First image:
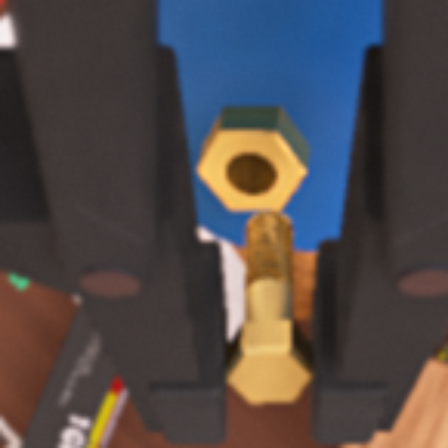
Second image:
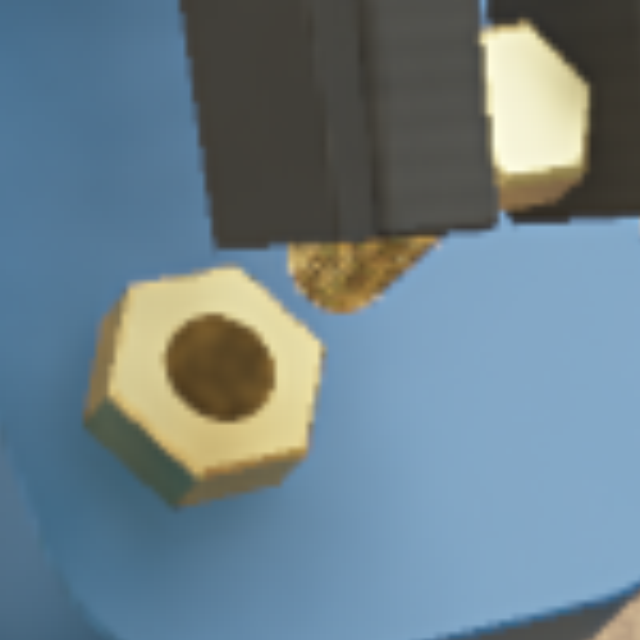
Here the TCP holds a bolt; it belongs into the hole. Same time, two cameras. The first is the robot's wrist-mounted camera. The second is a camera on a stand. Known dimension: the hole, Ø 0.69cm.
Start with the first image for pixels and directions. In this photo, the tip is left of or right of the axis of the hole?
Right

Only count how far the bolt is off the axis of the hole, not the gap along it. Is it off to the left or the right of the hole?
right

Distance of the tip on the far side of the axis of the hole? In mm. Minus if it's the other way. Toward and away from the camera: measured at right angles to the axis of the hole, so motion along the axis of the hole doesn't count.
-1.8

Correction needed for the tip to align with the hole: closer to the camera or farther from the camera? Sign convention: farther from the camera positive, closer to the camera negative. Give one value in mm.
1.8

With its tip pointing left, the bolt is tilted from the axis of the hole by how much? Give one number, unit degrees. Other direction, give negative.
6

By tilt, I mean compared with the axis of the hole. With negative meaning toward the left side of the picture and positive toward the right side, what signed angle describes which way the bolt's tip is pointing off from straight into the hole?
-6°
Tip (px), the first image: [269, 228]
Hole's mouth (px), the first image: [251, 174]
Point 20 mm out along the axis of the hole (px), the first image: [231, 286]
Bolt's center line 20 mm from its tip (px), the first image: [269, 352]
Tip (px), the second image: [332, 269]
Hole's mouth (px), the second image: [220, 368]
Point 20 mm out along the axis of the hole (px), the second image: [332, 236]
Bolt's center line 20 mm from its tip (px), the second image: [488, 129]
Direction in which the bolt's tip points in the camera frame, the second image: [-0.54, 0.33, 0.77]
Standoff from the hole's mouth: 11.0 mm
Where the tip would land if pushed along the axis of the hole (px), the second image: [270, 340]
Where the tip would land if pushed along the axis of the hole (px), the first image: [279, 168]

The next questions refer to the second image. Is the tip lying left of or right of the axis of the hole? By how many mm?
Right, 3.0 mm

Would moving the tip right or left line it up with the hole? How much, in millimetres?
Left, 3.0 mm

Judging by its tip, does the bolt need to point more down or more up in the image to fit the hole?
up

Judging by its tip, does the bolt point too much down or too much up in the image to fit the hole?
down
